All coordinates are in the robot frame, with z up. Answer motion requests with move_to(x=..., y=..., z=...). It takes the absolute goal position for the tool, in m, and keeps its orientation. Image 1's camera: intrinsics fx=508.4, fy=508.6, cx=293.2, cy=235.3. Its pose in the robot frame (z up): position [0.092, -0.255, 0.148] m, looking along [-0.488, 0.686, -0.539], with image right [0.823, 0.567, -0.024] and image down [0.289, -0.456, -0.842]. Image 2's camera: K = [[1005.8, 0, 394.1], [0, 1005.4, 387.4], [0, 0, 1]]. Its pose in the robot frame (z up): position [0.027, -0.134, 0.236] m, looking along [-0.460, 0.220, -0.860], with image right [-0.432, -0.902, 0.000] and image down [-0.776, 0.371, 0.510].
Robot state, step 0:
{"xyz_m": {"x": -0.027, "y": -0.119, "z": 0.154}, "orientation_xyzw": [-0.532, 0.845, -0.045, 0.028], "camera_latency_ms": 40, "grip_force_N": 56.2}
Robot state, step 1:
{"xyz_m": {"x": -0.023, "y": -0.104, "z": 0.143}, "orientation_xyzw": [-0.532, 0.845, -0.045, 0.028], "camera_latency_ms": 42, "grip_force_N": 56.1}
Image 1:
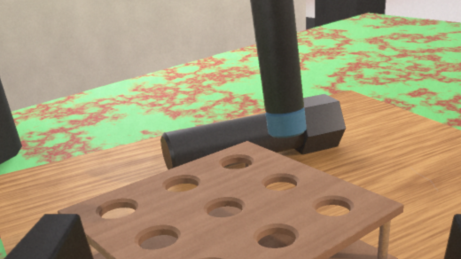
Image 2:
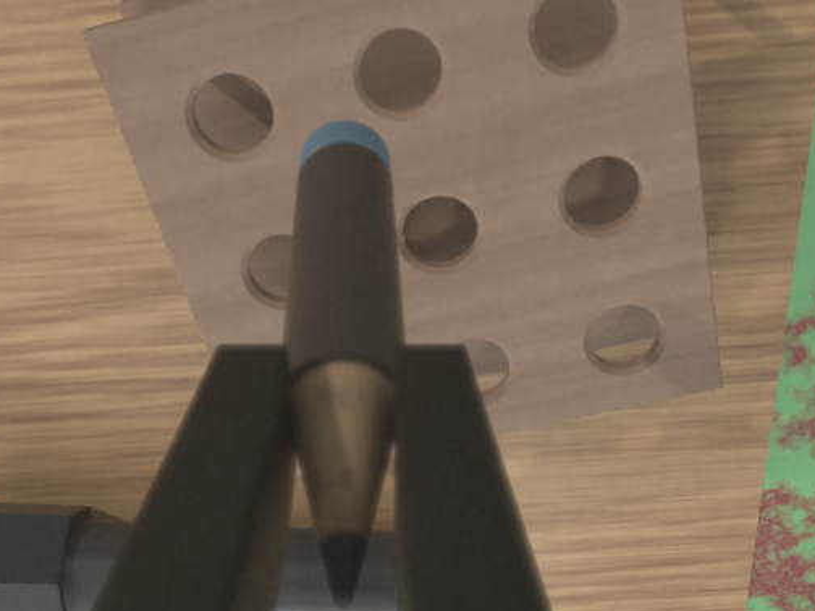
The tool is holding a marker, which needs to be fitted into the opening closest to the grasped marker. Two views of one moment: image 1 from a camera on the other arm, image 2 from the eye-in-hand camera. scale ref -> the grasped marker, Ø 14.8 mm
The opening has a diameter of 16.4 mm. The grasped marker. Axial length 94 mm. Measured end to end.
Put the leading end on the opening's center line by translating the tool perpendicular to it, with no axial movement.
move_to(x=-0.023, y=-0.114, z=0.143)
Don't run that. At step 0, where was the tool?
{"x": -0.027, "y": -0.119, "z": 0.154}
